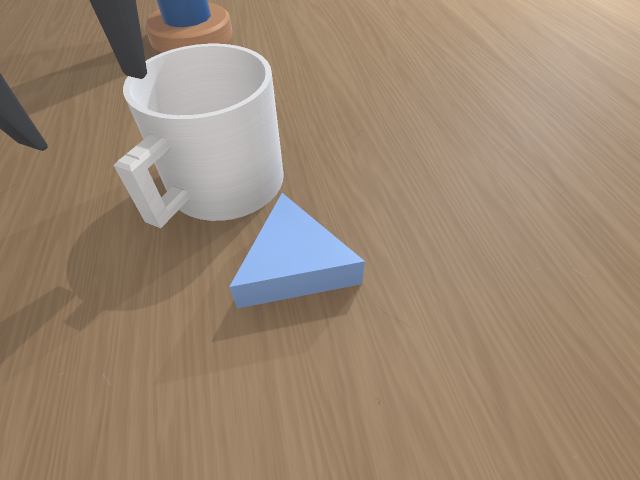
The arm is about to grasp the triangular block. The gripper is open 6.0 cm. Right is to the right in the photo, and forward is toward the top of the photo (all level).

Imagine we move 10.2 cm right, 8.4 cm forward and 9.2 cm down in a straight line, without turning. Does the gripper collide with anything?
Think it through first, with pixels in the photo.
Path of the gripper's tip: (90, 107) to (313, 150)
Height above the table: 8.9 cm to -0.3 cm
After 4.2 cm, a finger hits the mug at (126, 156).
Answer: Yes
